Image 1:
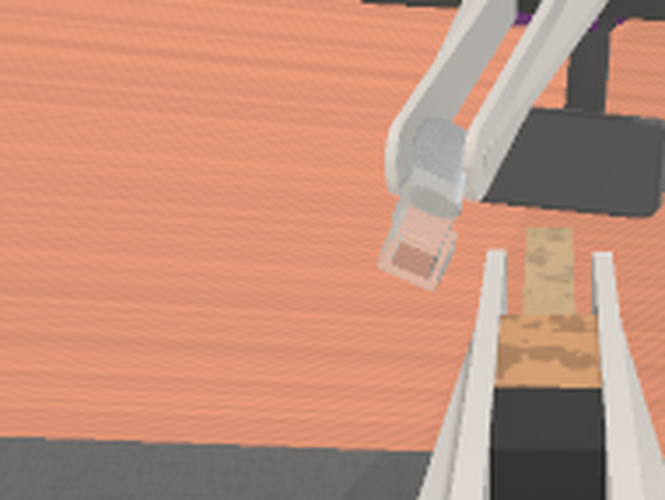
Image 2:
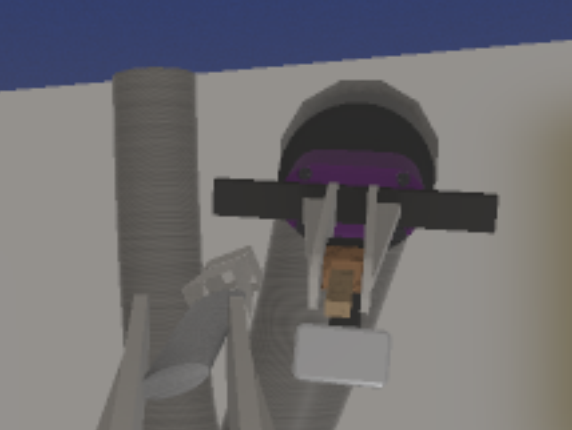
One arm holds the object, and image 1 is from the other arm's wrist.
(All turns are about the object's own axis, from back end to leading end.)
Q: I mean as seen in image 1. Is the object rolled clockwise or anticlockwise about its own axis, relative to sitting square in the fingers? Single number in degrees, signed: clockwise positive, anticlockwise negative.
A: 24
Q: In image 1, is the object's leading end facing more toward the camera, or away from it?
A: toward
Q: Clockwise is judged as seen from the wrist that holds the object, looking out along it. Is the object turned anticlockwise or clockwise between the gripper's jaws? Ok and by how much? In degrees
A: 24 degrees anticlockwise
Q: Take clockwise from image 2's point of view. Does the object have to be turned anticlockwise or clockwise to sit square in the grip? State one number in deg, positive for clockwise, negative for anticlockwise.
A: 24
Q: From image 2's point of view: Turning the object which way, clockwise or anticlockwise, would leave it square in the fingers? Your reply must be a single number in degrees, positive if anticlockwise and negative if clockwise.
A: -24
